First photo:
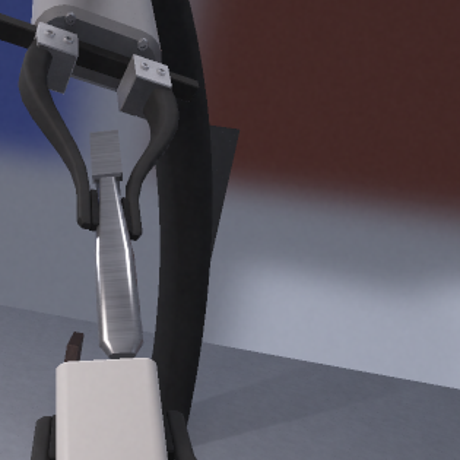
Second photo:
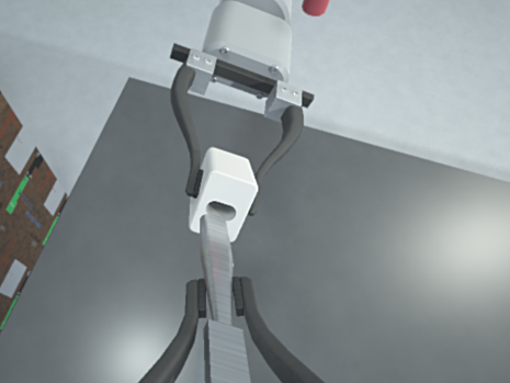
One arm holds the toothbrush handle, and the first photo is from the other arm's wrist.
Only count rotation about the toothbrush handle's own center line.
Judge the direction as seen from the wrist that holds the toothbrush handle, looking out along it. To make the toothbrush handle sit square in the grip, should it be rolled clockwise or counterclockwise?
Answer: counterclockwise
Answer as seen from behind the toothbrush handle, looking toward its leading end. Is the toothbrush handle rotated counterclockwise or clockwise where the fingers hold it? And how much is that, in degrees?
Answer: 25 degrees clockwise
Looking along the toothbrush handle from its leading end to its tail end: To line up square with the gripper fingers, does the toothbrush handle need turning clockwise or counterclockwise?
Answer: clockwise
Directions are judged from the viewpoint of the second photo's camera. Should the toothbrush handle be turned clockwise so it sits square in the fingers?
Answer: no
